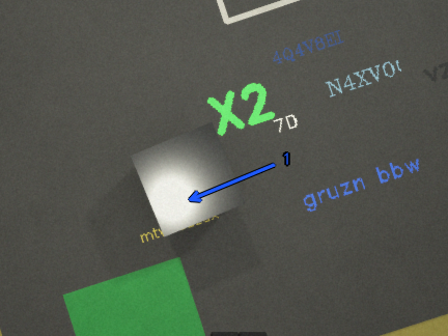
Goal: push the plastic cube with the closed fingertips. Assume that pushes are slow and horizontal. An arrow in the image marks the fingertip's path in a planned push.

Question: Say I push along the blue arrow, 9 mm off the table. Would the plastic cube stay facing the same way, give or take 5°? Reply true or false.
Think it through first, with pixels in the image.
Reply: The push goes from [273, 165] to [190, 199].
In the image, it goes mostly left.
The center of mass is at [186, 181].
The push's line passes below the center of mass.
Pushing left, below the center of mass, turns it clockwise.
Answer: false
